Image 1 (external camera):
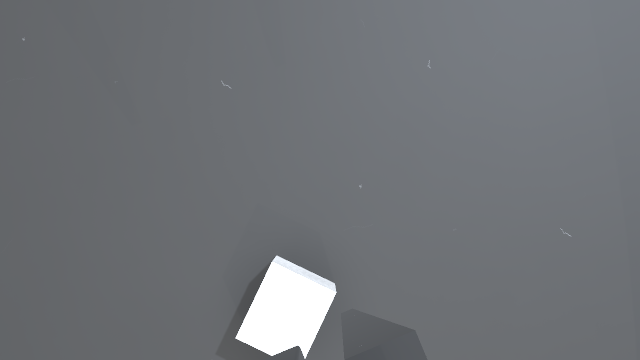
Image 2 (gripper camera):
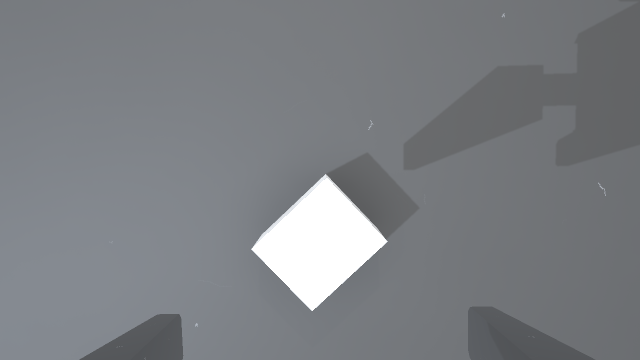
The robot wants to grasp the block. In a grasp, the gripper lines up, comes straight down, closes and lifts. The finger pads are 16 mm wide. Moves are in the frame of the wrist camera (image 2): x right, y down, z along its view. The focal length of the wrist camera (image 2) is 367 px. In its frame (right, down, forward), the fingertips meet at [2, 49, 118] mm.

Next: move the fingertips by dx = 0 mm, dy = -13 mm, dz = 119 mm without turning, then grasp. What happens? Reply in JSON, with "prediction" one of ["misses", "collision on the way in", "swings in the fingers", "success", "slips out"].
{"prediction": "success"}

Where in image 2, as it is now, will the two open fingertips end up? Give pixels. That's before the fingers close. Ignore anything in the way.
[251, 238] and [393, 234]

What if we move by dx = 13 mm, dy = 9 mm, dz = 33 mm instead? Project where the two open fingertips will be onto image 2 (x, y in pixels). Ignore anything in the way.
[245, 324] and [467, 318]

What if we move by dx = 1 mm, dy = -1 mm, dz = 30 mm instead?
[213, 303] and [441, 298]
